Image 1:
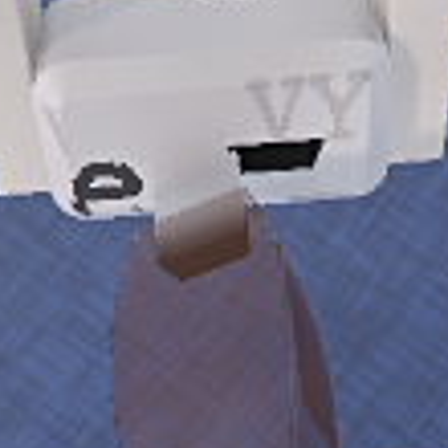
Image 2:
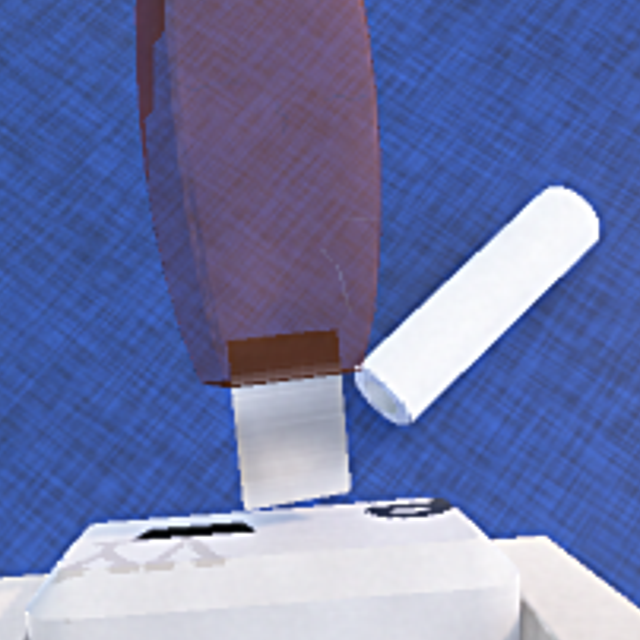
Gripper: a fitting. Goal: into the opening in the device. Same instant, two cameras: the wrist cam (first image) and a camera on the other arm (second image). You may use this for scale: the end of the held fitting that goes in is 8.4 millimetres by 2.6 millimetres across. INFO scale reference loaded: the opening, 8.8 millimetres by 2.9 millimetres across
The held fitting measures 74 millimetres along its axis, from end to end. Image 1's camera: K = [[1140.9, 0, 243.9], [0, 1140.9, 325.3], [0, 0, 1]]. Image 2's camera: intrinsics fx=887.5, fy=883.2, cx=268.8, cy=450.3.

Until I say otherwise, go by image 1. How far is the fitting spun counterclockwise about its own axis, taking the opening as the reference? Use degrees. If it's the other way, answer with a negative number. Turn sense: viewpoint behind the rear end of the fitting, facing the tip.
20
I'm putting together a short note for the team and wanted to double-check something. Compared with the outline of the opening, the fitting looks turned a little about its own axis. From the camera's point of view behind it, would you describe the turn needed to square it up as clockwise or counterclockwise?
Clockwise
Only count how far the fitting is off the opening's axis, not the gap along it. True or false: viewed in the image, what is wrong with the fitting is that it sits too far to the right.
False
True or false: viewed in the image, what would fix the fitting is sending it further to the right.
True
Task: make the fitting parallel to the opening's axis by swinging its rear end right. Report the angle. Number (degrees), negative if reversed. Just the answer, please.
-1
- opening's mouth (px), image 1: [276, 156]
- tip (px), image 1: [200, 177]
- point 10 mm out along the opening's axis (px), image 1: [286, 220]
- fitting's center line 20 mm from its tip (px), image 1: [215, 320]
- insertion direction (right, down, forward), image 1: [-0.07, -0.66, 0.75]
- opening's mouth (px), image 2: [195, 530]
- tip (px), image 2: [291, 498]
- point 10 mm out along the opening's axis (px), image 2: [183, 396]
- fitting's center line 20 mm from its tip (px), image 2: [265, 221]
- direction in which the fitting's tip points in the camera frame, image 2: [0.09, 0.98, 0.17]
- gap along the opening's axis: 1.8 mm
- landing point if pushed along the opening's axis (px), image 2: [293, 522]
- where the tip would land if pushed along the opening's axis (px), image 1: [199, 166]
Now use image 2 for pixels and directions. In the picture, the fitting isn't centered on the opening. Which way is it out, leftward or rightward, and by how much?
Rightward, 7.3 mm
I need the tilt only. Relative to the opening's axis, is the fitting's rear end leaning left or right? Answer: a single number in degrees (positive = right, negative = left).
-1
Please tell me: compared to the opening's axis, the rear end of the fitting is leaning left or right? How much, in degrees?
1 degree left
